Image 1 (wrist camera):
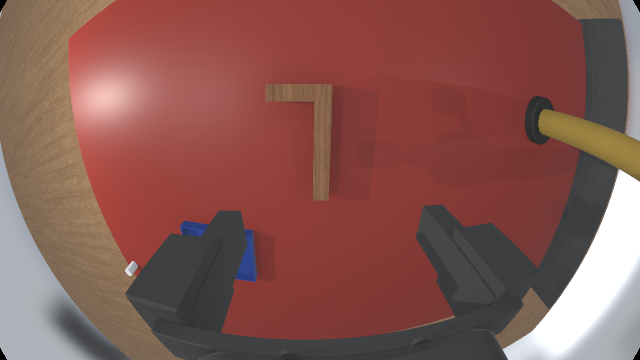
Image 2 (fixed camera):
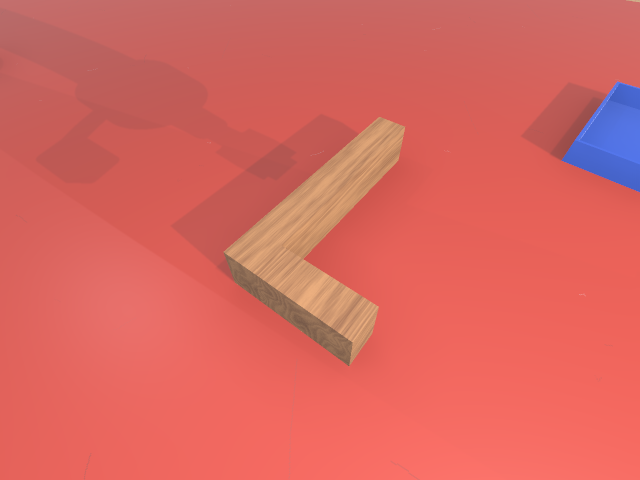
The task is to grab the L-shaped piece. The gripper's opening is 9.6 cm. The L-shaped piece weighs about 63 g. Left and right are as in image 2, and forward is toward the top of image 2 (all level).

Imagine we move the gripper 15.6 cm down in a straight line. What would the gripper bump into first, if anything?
Nothing
